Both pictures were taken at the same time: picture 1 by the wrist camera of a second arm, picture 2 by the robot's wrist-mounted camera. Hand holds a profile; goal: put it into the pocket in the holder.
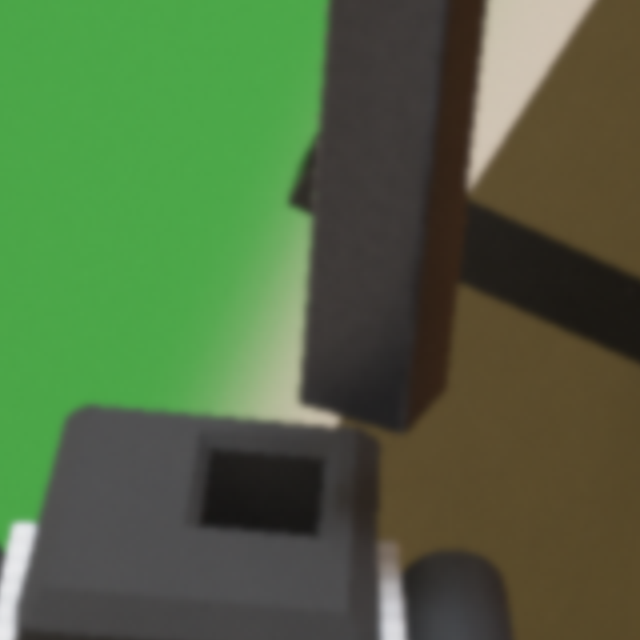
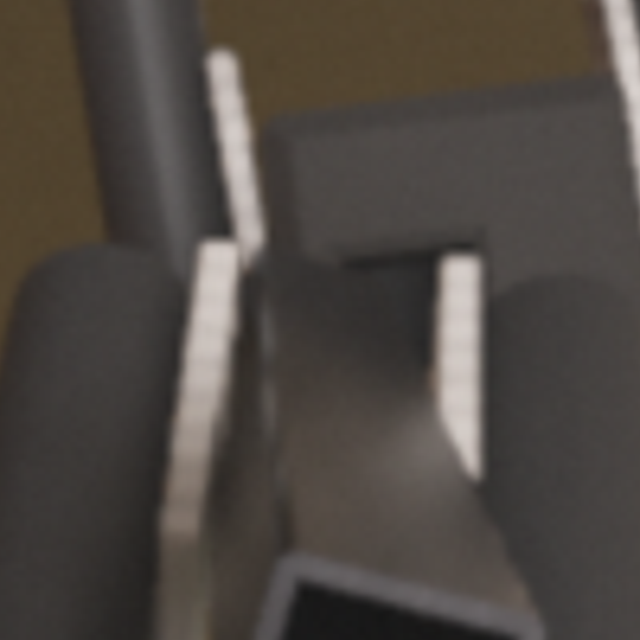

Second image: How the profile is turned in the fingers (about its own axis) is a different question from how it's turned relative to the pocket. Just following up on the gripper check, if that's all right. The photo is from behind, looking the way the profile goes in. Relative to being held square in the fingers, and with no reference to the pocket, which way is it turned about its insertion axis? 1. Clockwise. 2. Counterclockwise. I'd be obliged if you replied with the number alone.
1
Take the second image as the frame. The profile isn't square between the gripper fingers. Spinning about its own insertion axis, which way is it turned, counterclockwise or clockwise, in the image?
clockwise
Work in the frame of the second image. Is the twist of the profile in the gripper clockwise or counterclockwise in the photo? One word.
clockwise
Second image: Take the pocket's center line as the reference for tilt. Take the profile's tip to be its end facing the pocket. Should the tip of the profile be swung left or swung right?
It should be swung right.
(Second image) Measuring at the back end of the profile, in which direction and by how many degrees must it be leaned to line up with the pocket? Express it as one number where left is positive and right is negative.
+2°
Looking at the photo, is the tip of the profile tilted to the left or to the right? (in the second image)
To the left.
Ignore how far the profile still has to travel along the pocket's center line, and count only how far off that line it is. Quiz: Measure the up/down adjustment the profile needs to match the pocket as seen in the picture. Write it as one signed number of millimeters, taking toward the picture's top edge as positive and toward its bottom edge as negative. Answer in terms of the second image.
+1.2 mm
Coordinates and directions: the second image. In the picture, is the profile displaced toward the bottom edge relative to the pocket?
Yes
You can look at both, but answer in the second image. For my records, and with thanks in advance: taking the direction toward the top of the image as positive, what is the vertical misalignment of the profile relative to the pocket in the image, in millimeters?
-1.2 mm
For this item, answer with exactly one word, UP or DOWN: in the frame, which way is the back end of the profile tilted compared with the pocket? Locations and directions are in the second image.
DOWN
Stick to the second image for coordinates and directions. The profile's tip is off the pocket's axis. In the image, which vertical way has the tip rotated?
Up
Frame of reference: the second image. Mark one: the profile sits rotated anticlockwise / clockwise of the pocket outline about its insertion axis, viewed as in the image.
clockwise
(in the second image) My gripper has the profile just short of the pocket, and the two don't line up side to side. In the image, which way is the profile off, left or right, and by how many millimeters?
Left, 8.5 mm
